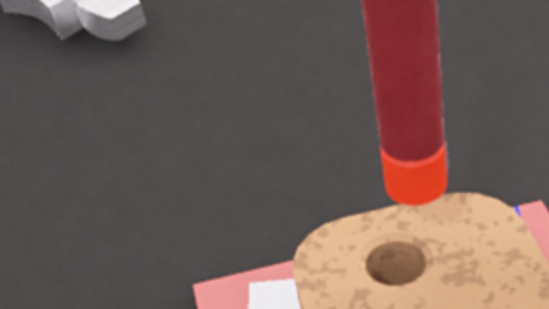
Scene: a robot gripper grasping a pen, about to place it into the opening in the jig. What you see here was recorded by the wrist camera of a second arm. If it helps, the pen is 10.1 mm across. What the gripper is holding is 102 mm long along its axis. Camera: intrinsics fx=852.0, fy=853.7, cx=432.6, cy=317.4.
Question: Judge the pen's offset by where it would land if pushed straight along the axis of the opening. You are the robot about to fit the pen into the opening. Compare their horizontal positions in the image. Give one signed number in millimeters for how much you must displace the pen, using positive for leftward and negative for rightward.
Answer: +4 mm
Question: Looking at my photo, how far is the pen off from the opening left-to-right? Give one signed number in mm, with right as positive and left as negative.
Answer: +4 mm
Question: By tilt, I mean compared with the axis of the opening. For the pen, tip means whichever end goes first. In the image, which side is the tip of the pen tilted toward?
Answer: Right
